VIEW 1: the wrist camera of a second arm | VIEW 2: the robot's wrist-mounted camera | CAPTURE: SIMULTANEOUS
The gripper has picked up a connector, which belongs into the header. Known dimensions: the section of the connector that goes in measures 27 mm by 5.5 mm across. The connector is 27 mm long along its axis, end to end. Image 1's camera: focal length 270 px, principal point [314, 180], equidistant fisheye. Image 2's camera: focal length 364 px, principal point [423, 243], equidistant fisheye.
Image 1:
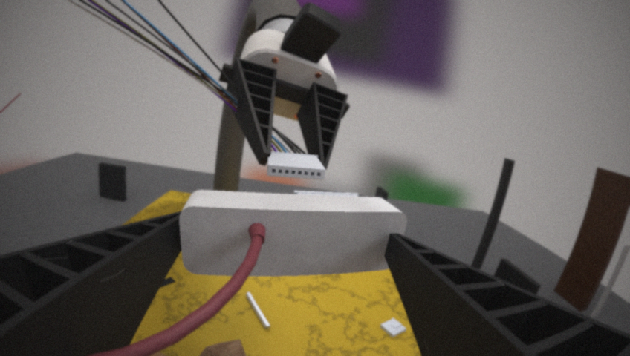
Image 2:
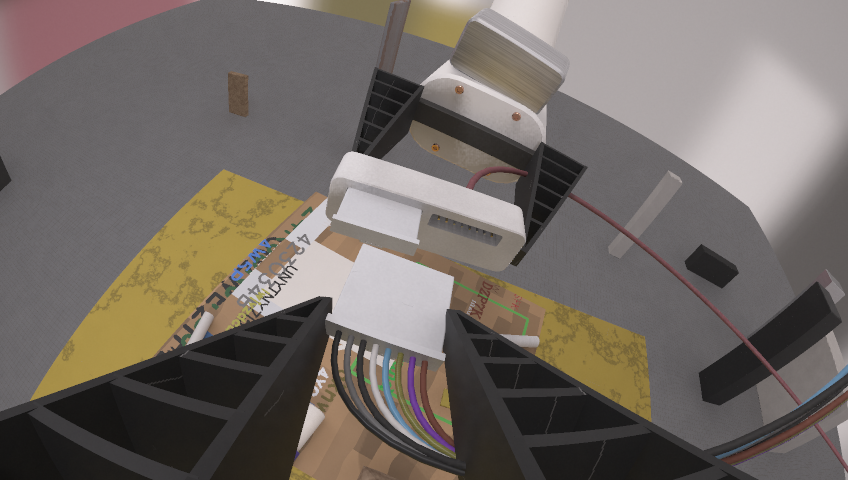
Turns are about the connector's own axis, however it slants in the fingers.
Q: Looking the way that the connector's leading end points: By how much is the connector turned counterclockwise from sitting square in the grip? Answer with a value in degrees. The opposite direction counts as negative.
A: -11
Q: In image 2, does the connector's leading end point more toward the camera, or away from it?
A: away
